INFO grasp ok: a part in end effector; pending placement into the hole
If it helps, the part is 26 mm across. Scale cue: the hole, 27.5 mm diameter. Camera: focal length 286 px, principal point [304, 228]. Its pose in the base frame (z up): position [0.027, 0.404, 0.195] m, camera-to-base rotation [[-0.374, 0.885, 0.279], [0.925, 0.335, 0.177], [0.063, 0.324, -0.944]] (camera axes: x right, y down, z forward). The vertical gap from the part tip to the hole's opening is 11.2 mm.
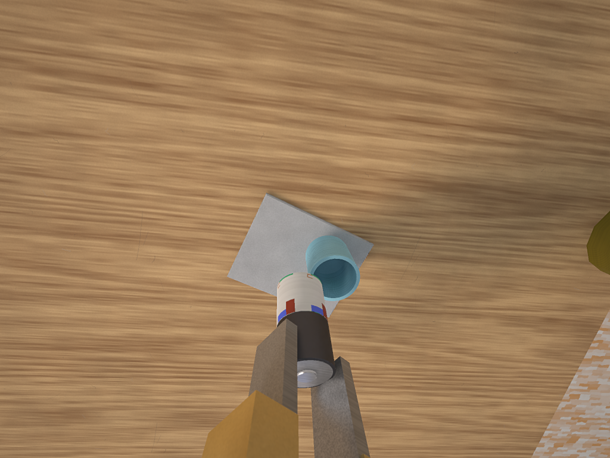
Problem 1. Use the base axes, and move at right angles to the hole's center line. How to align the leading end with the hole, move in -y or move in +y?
+y
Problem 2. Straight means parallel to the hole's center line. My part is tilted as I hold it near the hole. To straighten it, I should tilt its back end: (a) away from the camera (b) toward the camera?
b
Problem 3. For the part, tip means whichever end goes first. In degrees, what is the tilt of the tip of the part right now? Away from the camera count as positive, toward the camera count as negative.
-17°
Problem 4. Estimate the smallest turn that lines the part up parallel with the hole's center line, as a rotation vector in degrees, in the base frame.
[7, -16, 0]
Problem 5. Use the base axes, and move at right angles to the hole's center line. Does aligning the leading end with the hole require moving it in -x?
yes
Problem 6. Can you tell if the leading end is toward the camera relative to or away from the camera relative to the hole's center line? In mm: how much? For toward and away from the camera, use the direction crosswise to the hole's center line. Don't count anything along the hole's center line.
5.5 mm toward
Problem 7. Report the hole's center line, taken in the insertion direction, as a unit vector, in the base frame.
[0.00, 0.00, -1.00]
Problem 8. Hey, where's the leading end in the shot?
[299, 287]
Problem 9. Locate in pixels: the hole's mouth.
[334, 278]
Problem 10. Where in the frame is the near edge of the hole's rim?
[331, 259]
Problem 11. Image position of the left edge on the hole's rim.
[313, 283]
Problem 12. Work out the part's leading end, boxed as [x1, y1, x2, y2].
[277, 271, 321, 302]
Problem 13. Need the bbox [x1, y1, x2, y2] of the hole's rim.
[312, 258, 356, 298]
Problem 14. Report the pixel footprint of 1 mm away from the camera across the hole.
1.4
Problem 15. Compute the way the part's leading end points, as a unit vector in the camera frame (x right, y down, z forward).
[-0.07, -0.59, 0.80]
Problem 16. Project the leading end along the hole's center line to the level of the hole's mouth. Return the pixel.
[298, 278]
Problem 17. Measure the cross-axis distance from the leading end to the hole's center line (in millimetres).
22.3
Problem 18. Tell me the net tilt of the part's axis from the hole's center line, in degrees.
17
